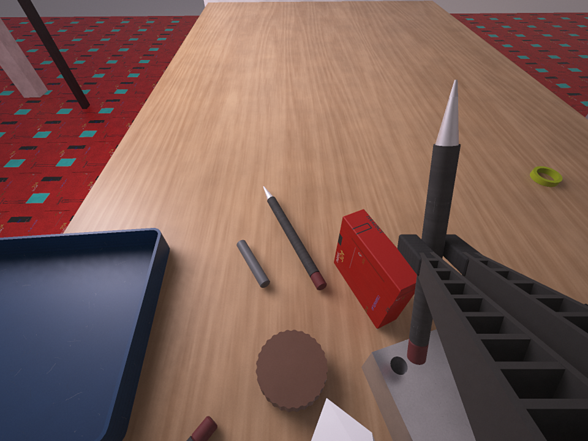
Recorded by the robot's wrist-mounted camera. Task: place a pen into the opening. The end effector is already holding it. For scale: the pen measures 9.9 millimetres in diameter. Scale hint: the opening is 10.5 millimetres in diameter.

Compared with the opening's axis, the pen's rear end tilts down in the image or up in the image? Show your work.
Leading end at (416, 358)
50 mm back along its center line: (426, 283)
If it were straight, that would be at (454, 326)
The difference has a component of 50.4 px up in the image
At about 2.18 px/mm, that's 50.4 / 2.18 = 23.1 mm
Its rear end leans asin(23.1 / 50) = 28° that way, so its leading end points down in the image
Answer: Up
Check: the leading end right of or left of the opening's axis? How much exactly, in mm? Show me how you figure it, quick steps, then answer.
Leading end at (416, 358), opening at (398, 365)
Gap along the axis ≈ 21.3 mm
Pushed straight in, it lands at (404, 368)
Its miss has a component of 5.3 px right
Scale that way ≈ 1.62 px/mm
Offset = 5.3 / 1.62 = 3.3 mm
Answer: Right, 3.3 mm
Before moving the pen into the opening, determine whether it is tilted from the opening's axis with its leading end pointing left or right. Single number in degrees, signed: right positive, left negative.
3
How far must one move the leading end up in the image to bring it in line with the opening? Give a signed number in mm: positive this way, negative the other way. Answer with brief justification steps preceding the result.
Leading end at (416, 358), opening at (398, 365)
Gap along the axis ≈ 21.3 mm
Pushed straight in, it lands at (404, 368)
Its miss has a component of 3.0 px down in the image
Scale that way ≈ 1.81 px/mm
Offset = 3.0 / 1.81 = 1.7 mm
Answer: 1.7
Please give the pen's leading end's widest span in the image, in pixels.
16 px
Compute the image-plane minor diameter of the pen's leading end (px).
10 px
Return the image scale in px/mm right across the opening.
1.6
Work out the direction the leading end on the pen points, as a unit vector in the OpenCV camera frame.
[0.05, 0.93, 0.38]
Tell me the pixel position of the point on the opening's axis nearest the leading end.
(409, 355)
